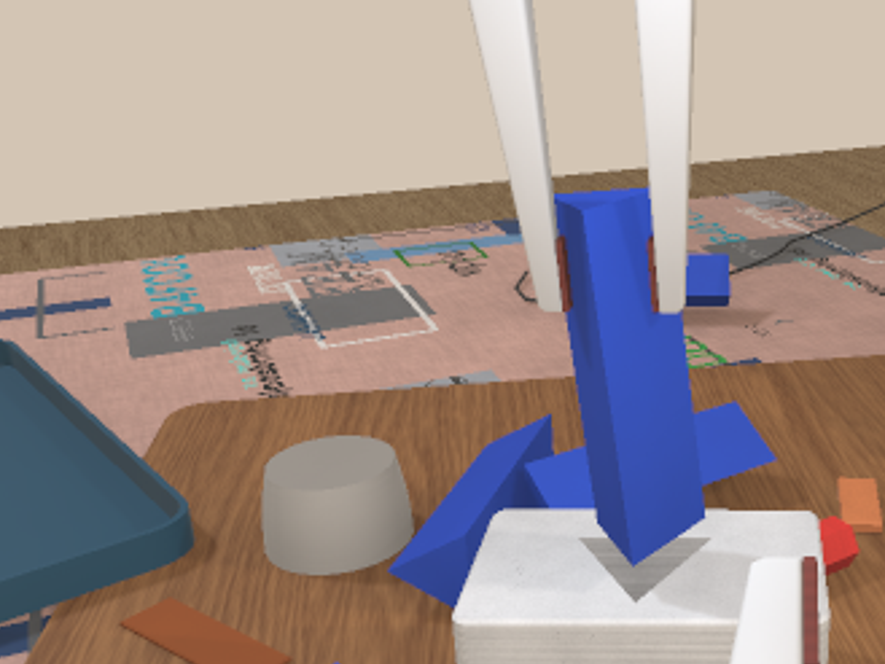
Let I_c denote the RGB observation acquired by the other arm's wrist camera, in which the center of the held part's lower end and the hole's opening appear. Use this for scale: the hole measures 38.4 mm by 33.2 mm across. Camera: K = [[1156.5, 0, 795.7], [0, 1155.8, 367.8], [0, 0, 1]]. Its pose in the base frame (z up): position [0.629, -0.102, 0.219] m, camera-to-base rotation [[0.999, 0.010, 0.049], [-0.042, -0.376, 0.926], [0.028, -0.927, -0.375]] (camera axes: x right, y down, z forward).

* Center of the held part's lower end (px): (645, 535)
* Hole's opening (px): (642, 558)
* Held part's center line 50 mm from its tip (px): (621, 363)
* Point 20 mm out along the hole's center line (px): (640, 494)
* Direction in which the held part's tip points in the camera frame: [0.08, 0.94, 0.32]
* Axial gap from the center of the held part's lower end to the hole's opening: 0.78 cm
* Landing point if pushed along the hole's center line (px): (646, 559)
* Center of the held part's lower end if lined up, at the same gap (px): (641, 533)

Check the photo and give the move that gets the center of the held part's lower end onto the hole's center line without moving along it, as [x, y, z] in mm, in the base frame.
[-1.1, 0.7, 0.0]

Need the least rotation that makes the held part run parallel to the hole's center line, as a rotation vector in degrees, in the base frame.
[4, 6, 0]

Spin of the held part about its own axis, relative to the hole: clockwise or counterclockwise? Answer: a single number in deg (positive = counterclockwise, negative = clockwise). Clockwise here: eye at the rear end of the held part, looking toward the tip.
-6

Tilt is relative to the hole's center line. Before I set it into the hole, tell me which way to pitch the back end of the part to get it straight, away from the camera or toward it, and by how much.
Toward the camera by 4°

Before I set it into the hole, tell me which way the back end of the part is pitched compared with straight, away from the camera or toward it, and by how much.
Away from the camera by 4°

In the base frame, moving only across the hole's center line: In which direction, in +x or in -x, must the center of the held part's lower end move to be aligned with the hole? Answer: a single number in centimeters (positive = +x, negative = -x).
-0.11
